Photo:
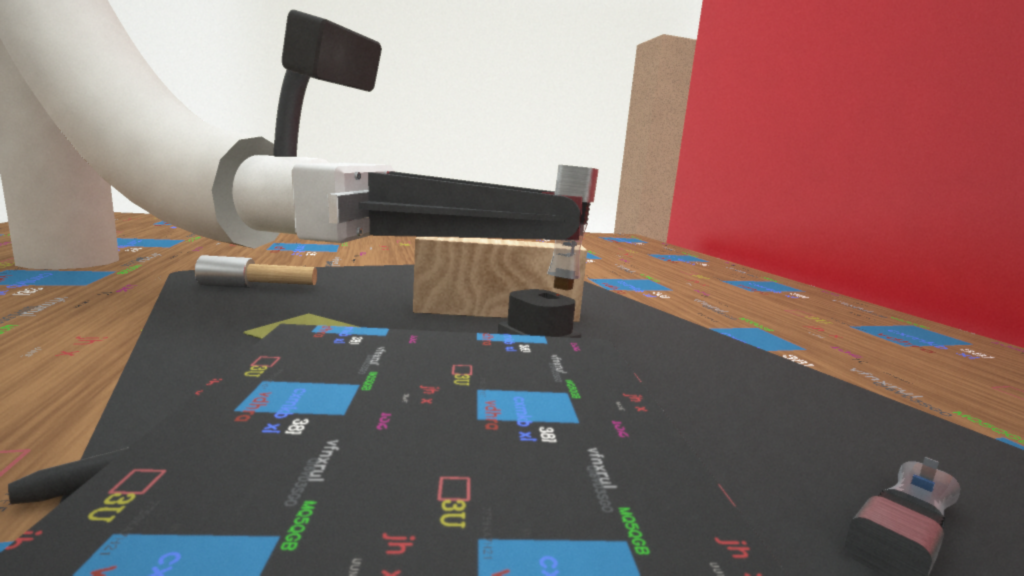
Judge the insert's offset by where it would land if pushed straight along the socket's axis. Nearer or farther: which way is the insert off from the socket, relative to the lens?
Farther
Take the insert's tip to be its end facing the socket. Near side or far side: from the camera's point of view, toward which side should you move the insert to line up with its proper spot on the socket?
Near side
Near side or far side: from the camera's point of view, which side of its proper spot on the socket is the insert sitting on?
Far side
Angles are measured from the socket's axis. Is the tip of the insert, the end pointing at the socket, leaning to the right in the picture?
No
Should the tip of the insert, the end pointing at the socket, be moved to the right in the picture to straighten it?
Yes
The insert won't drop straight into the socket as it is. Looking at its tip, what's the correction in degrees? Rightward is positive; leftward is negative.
+2°
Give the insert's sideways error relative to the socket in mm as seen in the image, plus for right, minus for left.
+7 mm
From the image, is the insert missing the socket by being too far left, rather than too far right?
No
